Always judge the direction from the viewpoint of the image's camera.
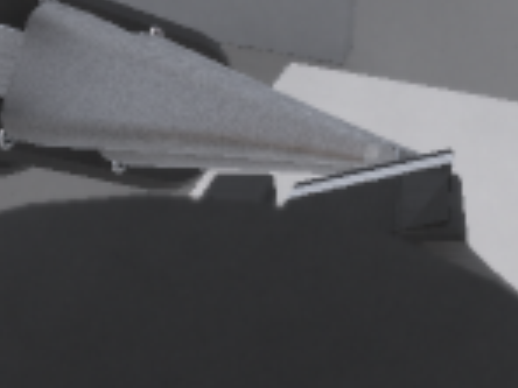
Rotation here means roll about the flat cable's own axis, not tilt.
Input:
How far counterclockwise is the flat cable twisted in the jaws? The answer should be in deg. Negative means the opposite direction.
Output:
+13.0
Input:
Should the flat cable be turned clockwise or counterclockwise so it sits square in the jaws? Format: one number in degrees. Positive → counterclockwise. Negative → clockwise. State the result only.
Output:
-13.0
